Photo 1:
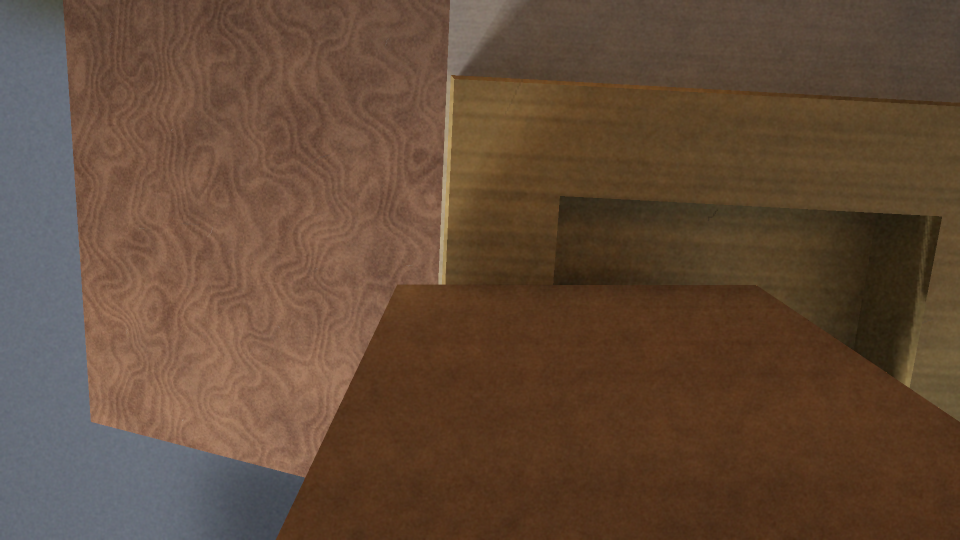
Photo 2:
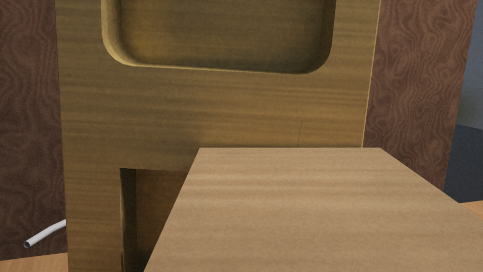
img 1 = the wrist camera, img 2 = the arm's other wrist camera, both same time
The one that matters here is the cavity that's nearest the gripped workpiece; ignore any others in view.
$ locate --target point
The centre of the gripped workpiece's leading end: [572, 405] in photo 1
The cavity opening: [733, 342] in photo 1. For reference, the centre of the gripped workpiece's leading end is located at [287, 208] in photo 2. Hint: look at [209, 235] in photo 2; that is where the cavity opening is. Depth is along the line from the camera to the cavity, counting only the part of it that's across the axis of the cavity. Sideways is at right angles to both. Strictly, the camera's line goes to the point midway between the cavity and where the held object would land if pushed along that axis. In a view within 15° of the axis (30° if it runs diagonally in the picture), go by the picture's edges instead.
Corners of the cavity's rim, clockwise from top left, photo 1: [559, 195], [942, 216], [892, 476], [539, 458]
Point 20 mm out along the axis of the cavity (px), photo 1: [783, 390]
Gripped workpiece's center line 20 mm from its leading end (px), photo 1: [590, 466]
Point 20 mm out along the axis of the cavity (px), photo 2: [203, 271]
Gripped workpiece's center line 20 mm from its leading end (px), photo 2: [296, 239]
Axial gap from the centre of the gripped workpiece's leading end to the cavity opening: 1.3 mm
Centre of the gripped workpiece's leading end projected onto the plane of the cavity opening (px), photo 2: [287, 206]
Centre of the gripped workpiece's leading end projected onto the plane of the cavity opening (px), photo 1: [571, 402]

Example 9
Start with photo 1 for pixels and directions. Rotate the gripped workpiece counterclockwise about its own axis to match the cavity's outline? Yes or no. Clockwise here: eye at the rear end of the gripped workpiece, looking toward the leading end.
No

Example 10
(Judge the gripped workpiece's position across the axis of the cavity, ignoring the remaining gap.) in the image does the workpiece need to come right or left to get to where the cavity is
right

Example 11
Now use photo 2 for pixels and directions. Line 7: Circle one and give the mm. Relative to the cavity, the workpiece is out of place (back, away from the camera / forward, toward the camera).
Forward, toward the camera, 9.4 mm

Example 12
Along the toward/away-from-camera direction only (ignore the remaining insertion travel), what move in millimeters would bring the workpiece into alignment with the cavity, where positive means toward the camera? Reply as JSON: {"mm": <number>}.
{"mm": -9.4}
